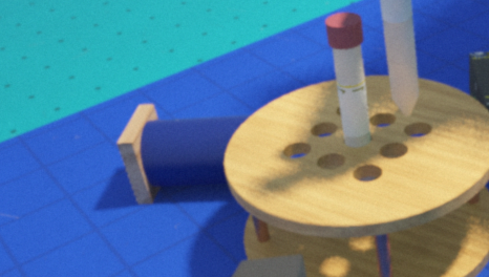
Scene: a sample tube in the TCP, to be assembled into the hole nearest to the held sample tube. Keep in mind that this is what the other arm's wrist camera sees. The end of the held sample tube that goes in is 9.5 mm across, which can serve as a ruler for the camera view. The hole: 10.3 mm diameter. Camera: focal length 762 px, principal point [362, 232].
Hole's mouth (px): [418, 129]
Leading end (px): [407, 114]
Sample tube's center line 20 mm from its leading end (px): [402, 68]
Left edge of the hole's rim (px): [403, 130]
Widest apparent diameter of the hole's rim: 28 px
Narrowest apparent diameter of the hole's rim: 15 px
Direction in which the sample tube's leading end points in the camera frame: [0.12, 0.66, 0.74]
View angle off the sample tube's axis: 51 degrees

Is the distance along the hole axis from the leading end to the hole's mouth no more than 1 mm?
No
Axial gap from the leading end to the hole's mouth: 7.4 mm
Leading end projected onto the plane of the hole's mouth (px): [408, 132]

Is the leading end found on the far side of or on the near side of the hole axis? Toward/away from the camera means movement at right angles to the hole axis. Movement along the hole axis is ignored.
Near side

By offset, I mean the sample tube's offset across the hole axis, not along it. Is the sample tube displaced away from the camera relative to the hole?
No

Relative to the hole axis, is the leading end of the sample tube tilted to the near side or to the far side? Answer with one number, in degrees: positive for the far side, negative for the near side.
9

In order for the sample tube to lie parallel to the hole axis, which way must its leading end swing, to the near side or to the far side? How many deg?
9 degrees to the near side

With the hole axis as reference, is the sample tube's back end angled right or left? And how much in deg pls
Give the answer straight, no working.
1 degree left
